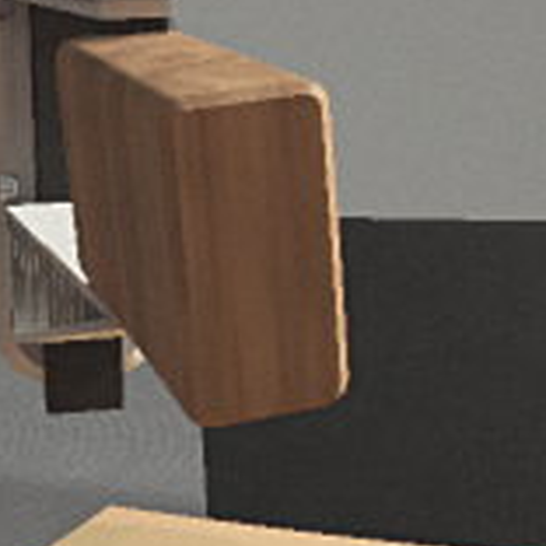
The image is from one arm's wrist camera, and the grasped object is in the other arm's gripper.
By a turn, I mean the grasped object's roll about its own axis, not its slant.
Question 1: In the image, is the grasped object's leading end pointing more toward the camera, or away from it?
Toward

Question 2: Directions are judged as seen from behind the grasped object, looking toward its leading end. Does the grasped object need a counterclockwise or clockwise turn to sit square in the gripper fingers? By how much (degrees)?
Counterclockwise, 4°
